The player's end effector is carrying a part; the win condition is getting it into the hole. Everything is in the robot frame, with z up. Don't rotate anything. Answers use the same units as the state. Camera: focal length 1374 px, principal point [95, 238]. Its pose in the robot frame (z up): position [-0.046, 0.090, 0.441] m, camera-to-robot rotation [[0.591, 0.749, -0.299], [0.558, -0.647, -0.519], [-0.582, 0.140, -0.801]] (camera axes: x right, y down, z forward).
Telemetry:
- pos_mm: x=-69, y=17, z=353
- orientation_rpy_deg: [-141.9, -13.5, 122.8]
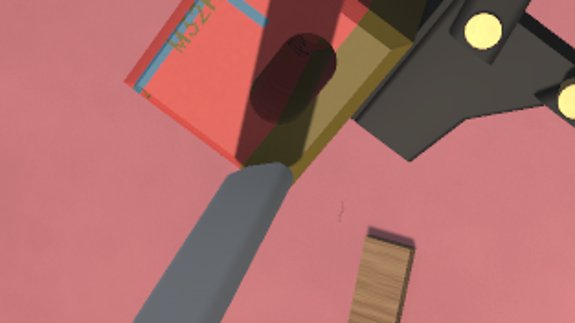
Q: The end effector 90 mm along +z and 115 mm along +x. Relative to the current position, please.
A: x=115, y=0, z=90

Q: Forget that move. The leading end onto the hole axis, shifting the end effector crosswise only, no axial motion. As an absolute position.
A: x=-74, y=30, z=355
